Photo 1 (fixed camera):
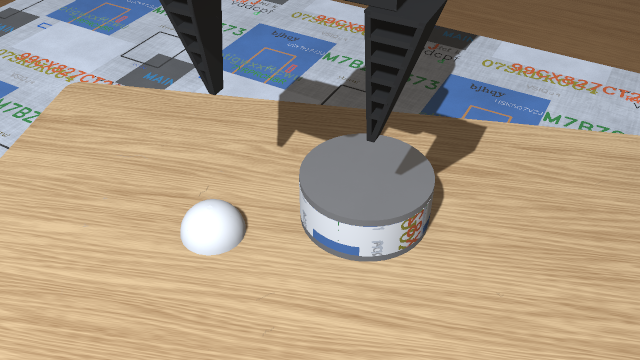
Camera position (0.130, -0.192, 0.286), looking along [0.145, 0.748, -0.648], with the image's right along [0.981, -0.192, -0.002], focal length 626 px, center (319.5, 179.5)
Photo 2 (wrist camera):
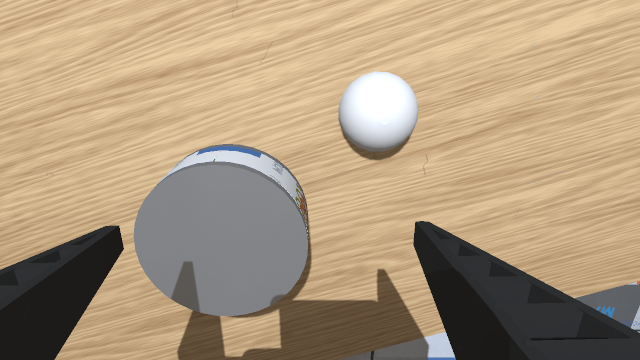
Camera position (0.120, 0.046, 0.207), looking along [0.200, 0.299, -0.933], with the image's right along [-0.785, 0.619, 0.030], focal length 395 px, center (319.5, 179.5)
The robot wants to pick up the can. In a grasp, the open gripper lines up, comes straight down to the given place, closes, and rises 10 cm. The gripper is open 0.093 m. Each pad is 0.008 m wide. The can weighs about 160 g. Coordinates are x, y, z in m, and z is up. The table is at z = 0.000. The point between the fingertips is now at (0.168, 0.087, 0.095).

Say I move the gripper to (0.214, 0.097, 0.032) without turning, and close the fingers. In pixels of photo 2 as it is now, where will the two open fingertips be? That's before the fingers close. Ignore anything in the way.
(129, 241) and (316, 238)

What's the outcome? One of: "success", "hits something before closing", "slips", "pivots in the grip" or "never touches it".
success

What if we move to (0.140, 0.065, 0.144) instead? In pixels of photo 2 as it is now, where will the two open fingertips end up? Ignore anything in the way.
(3, 201) and (546, 194)

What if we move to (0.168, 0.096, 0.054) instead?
(181, 204) and (401, 201)
